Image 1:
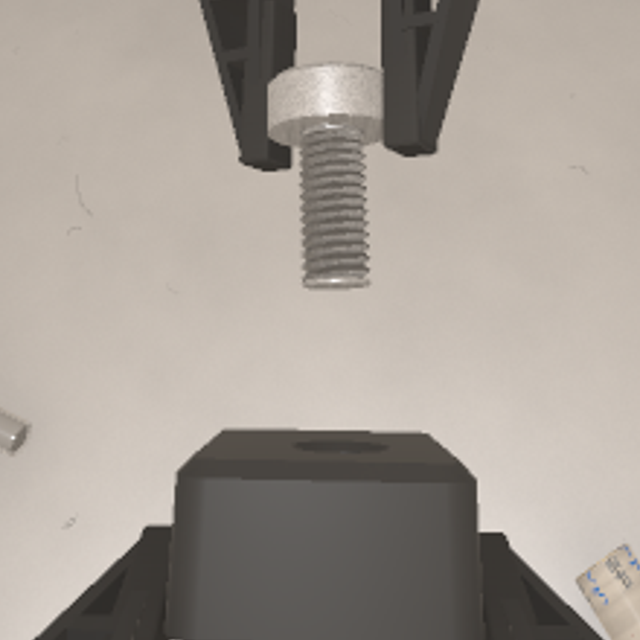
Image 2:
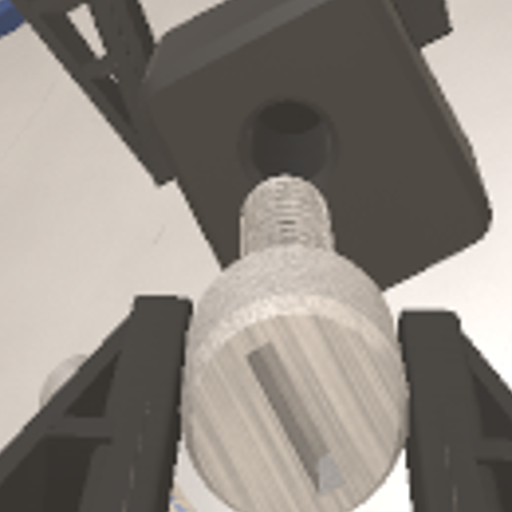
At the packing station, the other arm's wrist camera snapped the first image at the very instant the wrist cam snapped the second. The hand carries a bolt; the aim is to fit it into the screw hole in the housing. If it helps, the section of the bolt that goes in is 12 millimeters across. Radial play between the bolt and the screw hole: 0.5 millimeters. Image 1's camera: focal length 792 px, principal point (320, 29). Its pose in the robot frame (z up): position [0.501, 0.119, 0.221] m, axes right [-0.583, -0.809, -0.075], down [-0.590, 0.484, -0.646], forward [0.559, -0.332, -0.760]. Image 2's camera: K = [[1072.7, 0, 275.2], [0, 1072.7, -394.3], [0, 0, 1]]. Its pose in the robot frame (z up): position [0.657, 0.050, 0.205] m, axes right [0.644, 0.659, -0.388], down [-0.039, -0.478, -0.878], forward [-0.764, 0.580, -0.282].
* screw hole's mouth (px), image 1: (340, 446)
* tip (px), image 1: (336, 286)
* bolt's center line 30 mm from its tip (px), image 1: (330, 112)
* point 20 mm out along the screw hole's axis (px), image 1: (341, 310)
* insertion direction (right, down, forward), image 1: [-0.02, 0.93, -0.37]
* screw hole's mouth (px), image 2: (288, 147)
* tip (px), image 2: (284, 219)
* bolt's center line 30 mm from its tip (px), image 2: (293, 377)
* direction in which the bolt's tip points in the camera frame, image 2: [-0.02, 0.02, 1.00]
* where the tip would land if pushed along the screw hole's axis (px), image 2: (288, 134)
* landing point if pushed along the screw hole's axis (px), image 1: (334, 447)

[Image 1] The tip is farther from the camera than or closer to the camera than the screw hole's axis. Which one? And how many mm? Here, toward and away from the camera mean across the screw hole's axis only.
closer, 2 mm

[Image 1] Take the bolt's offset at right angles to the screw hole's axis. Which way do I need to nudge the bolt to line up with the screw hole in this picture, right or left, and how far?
Right, 1 mm

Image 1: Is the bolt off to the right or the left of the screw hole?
It's off to the left.

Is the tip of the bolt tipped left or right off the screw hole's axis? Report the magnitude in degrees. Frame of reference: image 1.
right, 3°

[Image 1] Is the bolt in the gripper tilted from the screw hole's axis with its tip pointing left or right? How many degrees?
right, 3°

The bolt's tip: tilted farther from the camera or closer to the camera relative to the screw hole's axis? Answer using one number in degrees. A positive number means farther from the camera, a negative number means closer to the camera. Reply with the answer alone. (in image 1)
-1
